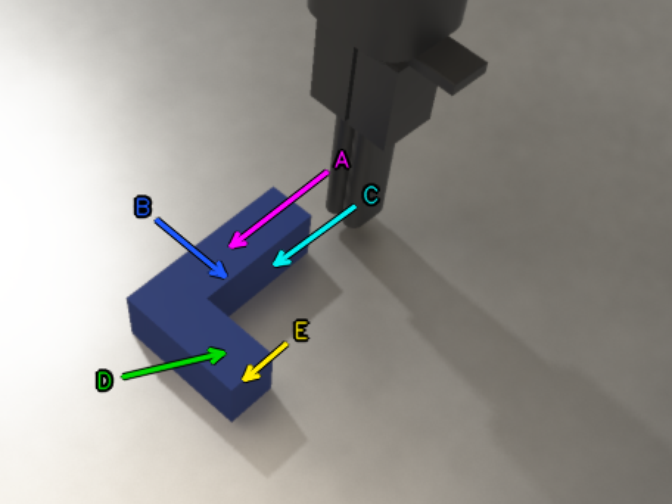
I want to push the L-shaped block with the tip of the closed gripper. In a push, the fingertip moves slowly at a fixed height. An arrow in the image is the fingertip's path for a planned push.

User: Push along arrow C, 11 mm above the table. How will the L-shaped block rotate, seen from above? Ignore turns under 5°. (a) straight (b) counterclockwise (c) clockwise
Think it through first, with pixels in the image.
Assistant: The push goes from (354, 206) to (275, 264).
In the image, it goes mostly left.
The center of mass is at (221, 299).
The push's line passes through the center of mass.
Pushing left, through the center of mass, slides it with almost no turn.
Answer: a
